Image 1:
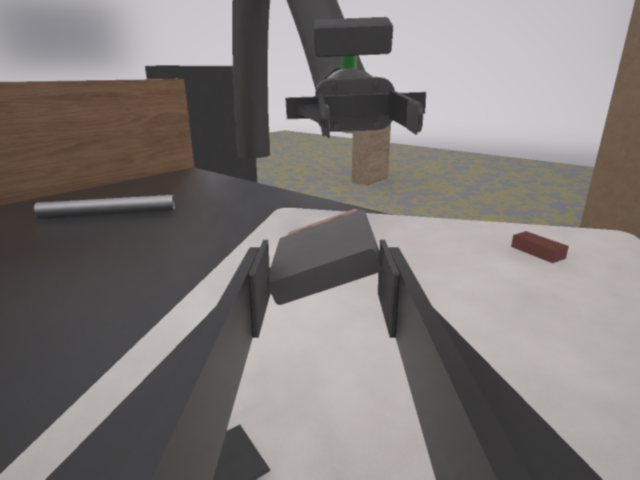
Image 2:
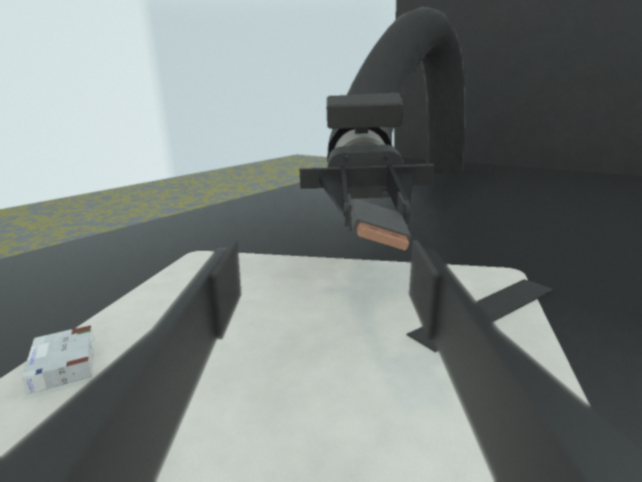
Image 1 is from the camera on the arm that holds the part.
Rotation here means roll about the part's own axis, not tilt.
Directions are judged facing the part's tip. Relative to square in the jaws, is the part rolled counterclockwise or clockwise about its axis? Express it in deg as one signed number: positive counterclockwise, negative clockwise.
-20

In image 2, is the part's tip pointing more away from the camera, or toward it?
toward

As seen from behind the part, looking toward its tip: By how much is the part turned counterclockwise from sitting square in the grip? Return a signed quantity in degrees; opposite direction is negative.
20

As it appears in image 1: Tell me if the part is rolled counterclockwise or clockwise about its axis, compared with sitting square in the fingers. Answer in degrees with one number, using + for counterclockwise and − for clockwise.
20
